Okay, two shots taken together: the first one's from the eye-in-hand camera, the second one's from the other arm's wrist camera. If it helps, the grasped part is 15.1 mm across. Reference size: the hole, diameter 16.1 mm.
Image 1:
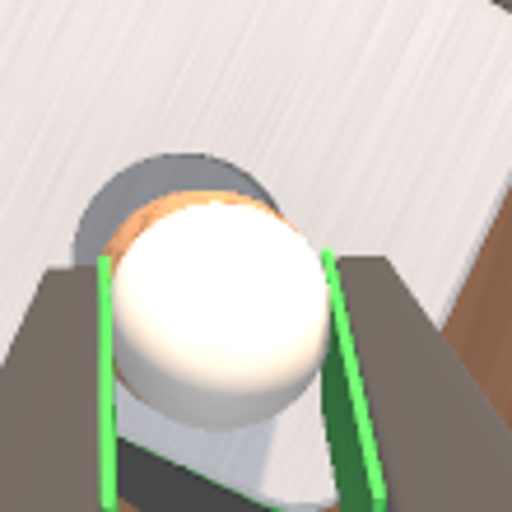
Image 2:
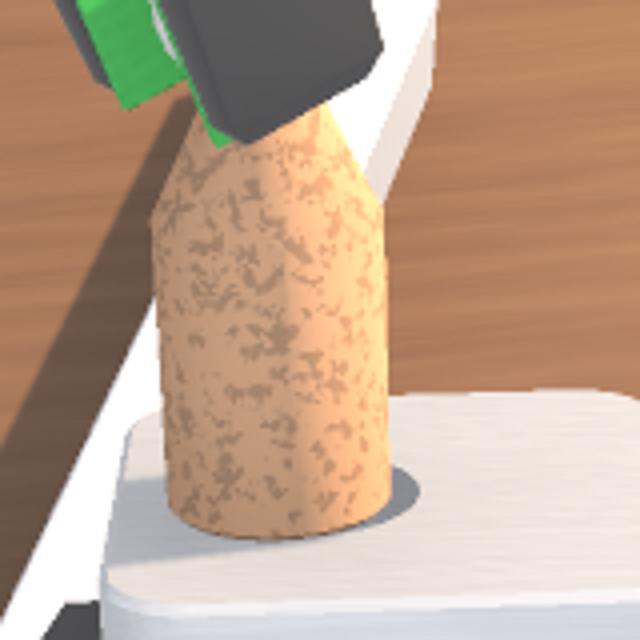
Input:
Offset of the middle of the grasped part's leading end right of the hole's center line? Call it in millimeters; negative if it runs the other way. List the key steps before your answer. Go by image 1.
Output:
Leading end at (197, 295), hole at (182, 264)
Gap along the axis ≈ 0.2 mm
Pushed straight in, it lands at (197, 295)
Its miss has a component of 14.7 px right
Scale that way ≈ 13.89 px/mm
Offset = 14.7 / 13.89 = 1.1 mm
Answer: 1.1

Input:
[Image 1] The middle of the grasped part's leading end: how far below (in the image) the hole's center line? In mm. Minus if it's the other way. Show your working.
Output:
Leading end at (197, 295), hole at (182, 264)
Gap along the axis ≈ 0.2 mm
Pushed straight in, it lands at (197, 295)
Its miss has a component of 31.7 px down in the image
Scale that way ≈ 13.9 px/mm
Offset = 31.7 / 13.9 = 2.3 mm
Answer: 2.3
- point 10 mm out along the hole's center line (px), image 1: (187, 267)
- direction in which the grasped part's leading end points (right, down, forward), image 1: [-0.03, -0.01, 1.00]
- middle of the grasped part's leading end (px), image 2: (279, 501)
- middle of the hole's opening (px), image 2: (302, 492)
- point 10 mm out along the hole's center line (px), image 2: (297, 353)
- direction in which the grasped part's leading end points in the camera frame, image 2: [0.02, 0.92, 0.39]
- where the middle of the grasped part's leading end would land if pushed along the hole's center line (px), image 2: (279, 503)

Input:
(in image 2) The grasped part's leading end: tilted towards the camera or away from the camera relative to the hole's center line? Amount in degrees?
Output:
0°
